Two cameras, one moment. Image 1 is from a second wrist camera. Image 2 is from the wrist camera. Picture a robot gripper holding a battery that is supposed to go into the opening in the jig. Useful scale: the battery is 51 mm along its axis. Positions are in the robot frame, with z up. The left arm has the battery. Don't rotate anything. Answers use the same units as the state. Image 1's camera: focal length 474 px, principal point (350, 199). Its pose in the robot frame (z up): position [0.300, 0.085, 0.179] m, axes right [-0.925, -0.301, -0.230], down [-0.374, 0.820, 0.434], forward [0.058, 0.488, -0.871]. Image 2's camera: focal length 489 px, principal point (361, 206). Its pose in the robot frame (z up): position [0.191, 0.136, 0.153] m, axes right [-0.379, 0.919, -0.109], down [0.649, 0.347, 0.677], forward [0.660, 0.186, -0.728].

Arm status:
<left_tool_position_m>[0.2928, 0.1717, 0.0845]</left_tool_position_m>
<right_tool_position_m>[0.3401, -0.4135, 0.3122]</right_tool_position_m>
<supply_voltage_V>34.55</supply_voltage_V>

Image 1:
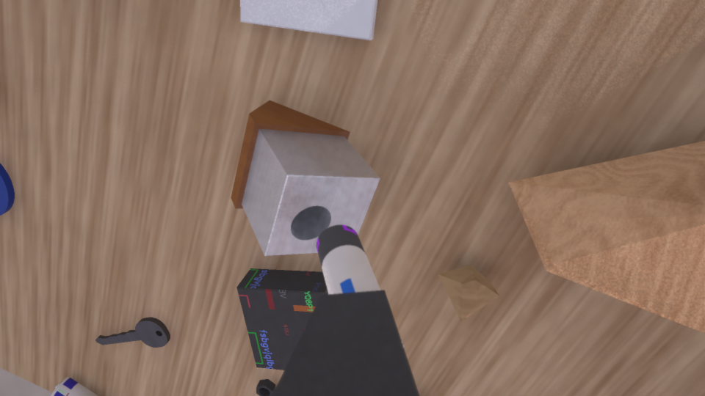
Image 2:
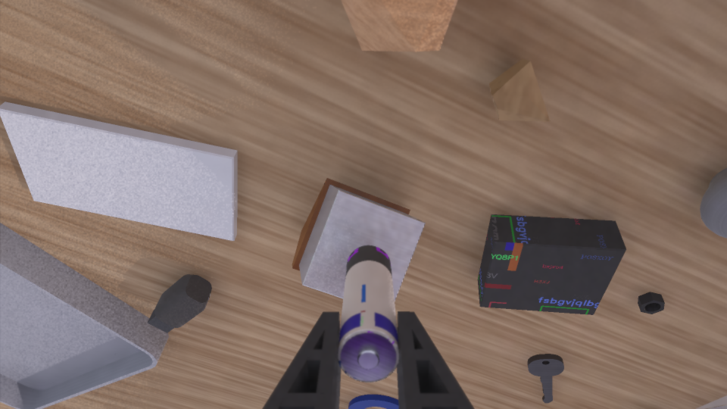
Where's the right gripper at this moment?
[0.3401, -0.4135, 0.3122]
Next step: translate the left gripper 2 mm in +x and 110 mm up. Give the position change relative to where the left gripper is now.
[0.0020, 0.0000, 0.1100]
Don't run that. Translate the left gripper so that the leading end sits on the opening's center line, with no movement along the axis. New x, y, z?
[0.2949, 0.1751, 0.0862]
